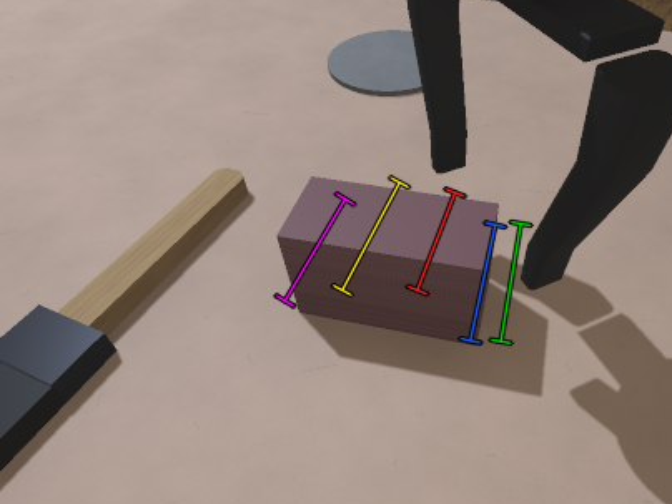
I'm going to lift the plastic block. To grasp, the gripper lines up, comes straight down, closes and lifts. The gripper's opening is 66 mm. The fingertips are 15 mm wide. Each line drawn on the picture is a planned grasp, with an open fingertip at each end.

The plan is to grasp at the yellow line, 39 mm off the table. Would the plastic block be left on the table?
No.
